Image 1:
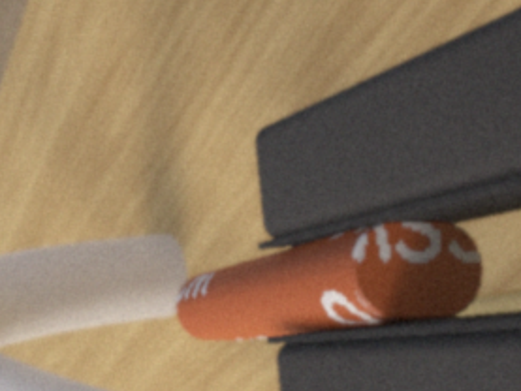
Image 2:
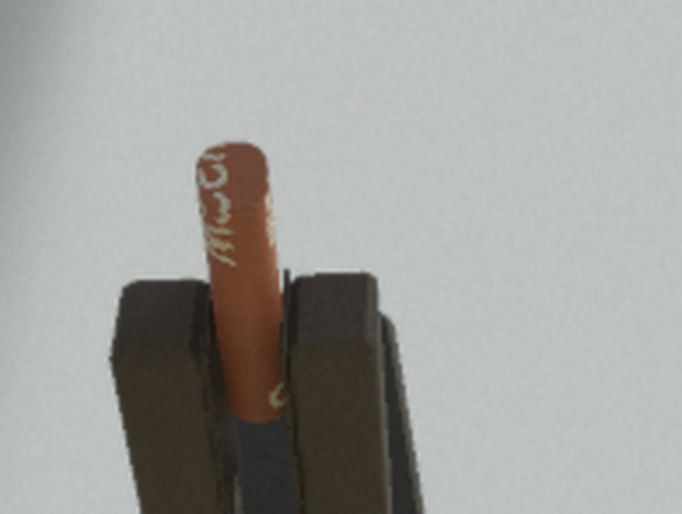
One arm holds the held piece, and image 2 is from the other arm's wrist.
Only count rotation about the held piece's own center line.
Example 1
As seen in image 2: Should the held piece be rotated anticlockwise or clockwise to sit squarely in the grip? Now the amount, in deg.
Clockwise, 5°

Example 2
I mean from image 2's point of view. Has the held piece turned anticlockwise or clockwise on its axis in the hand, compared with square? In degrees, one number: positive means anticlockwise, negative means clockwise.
+5

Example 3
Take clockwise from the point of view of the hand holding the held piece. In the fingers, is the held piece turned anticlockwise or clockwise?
Clockwise

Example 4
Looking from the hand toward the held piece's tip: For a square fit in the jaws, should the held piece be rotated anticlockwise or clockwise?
Anticlockwise

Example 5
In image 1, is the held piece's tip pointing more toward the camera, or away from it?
Away
